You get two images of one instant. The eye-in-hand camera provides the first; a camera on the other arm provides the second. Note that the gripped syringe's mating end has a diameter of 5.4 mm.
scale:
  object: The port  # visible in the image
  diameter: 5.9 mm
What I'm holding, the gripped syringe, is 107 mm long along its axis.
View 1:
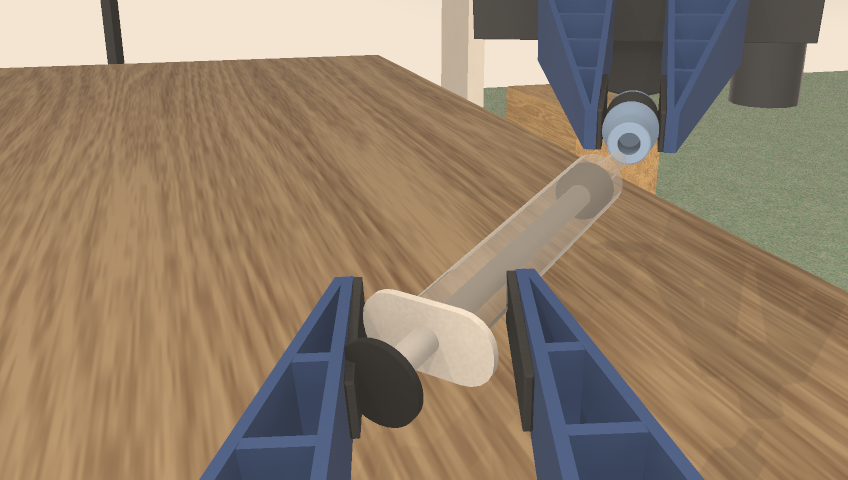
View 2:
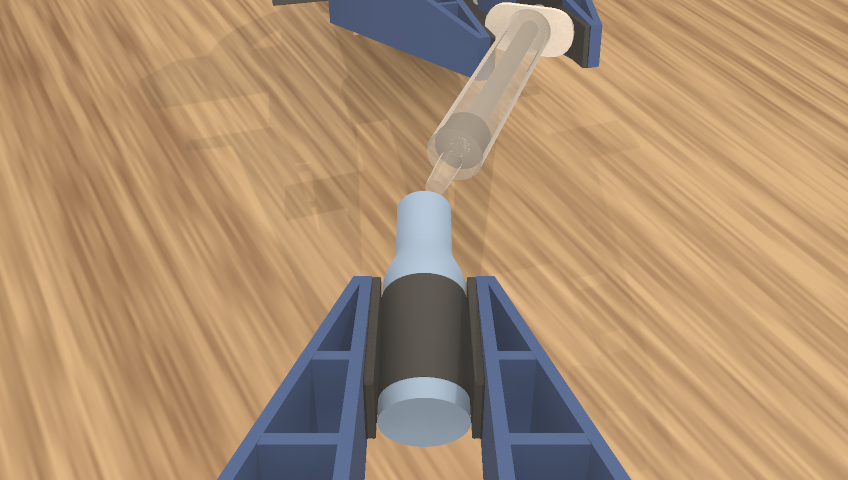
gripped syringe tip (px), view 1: (618, 159)
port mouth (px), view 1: (629, 143)
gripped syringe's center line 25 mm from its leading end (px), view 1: (579, 195)
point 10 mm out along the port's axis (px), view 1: (628, 151)
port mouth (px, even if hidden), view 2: (424, 208)
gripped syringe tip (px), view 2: (434, 188)
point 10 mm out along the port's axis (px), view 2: (424, 176)
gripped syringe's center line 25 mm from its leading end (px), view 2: (466, 134)
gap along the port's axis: 9 mm
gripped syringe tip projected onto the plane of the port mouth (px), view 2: (435, 217)
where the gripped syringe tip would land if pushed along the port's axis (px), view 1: (619, 152)
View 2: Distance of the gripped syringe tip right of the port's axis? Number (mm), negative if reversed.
2
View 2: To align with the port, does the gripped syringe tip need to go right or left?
left
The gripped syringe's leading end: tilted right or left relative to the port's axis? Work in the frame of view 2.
left
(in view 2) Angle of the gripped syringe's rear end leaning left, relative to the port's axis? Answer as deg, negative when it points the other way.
-18
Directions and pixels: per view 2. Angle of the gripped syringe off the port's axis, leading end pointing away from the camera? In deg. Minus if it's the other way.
-11
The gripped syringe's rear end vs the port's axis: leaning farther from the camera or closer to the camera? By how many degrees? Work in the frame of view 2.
11 degrees farther
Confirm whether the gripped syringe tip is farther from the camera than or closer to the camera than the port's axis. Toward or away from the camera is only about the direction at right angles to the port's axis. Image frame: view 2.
farther
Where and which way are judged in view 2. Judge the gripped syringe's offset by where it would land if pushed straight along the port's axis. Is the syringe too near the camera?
No
